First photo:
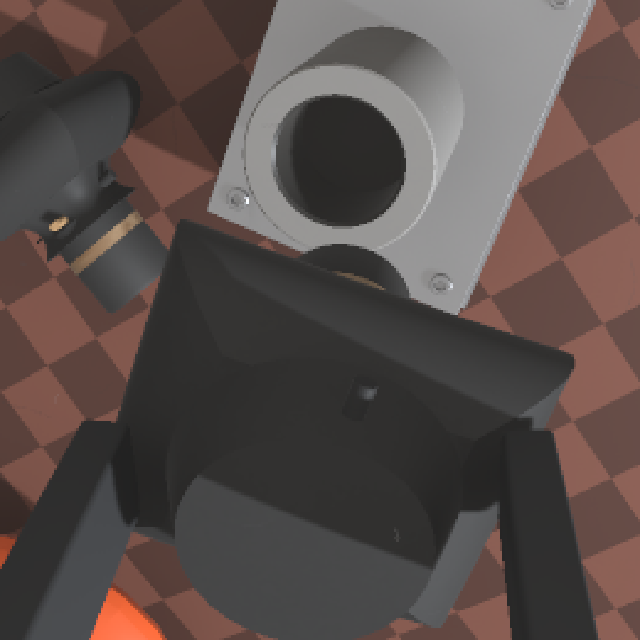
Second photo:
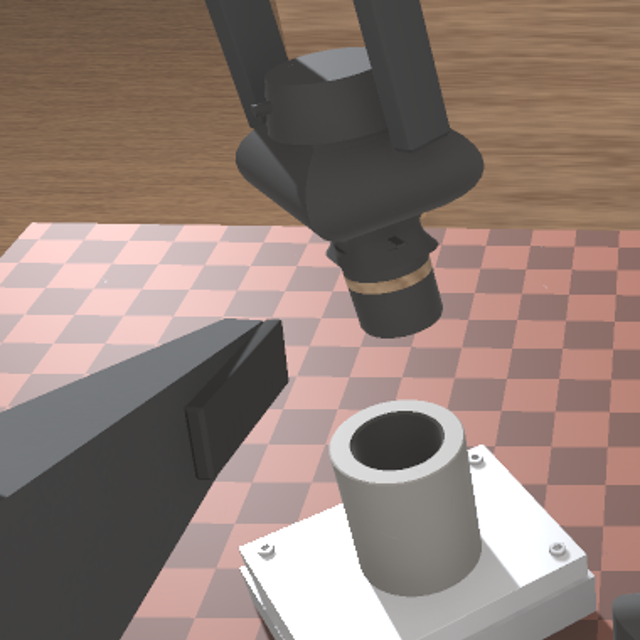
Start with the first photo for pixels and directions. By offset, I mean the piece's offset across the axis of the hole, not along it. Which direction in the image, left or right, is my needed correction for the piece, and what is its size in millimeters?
Left, 6.0 mm
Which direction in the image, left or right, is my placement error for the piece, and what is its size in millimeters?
Right, 6.0 mm
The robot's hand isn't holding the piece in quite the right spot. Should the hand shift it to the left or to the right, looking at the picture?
It should shift it to the left.
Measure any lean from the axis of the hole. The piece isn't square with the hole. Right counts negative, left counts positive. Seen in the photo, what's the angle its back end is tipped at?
-9°
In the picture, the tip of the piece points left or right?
left
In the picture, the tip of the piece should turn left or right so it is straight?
right
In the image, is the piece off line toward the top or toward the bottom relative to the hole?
Toward the bottom
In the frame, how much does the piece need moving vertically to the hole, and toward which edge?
13.7 mm, toward the top edge
